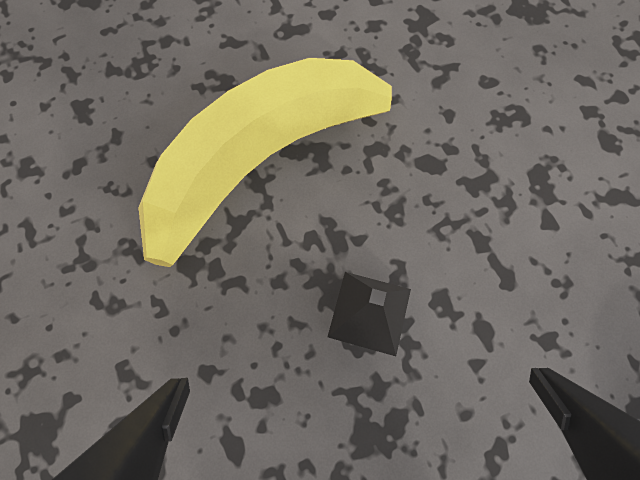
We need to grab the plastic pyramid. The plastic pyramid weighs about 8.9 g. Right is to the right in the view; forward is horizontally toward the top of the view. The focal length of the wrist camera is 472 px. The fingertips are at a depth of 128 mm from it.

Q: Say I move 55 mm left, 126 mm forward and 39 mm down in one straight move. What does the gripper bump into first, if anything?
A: The banana

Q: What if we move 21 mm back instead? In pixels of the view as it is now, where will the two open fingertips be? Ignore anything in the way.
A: (182, 470) and (541, 460)

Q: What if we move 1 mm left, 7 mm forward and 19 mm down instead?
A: (205, 363) and (498, 354)
